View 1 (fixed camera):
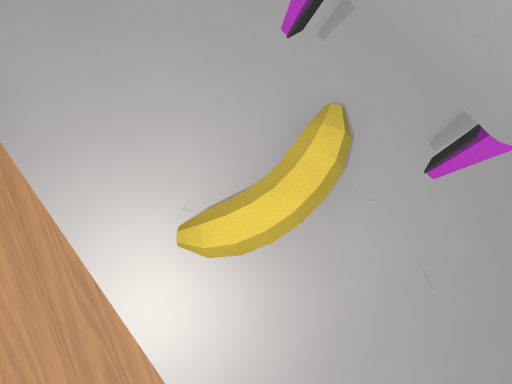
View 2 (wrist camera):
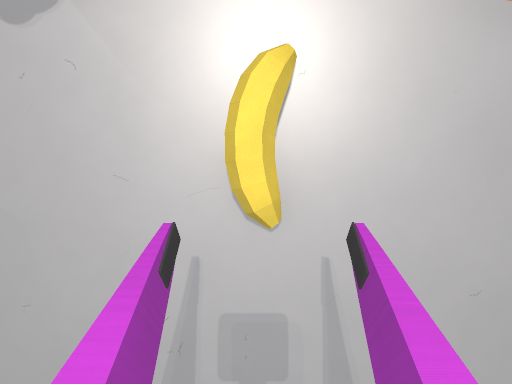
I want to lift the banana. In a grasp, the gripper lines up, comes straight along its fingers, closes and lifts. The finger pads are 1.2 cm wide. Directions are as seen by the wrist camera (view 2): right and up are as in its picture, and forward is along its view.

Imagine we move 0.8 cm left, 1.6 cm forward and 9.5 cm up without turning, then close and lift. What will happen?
The fingers miss it, and close on air.

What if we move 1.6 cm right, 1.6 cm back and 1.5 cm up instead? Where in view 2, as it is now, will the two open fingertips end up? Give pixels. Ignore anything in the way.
(209, 196) and (405, 196)

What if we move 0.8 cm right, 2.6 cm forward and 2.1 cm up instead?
(207, 184) and (348, 184)
